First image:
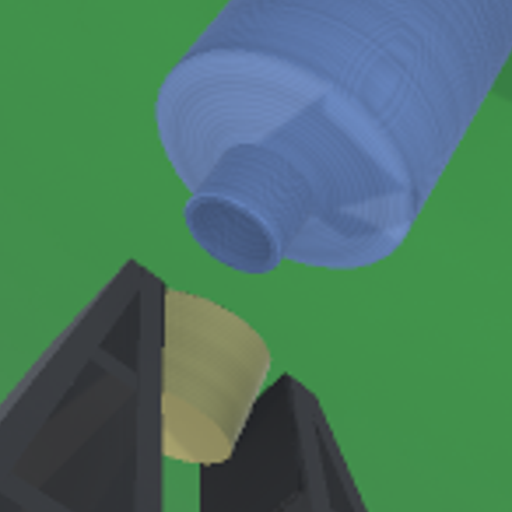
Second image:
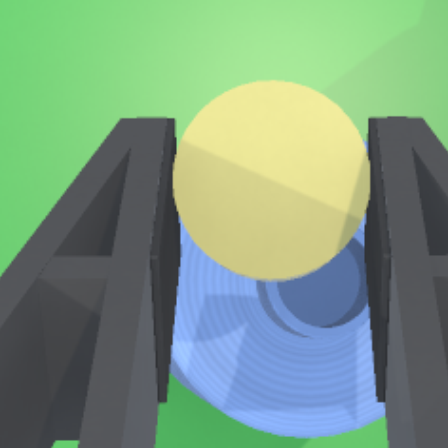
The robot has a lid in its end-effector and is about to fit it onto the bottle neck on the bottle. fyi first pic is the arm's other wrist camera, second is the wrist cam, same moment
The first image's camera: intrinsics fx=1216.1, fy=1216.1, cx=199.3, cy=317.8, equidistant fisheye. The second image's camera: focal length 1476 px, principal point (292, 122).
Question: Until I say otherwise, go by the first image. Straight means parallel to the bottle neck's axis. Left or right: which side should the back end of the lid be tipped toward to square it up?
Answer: Left
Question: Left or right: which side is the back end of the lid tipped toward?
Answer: Right
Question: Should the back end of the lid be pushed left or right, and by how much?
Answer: Left, 7°
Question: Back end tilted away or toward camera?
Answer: away
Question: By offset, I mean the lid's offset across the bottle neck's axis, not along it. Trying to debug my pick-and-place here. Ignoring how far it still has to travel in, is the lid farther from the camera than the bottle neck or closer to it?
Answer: Farther
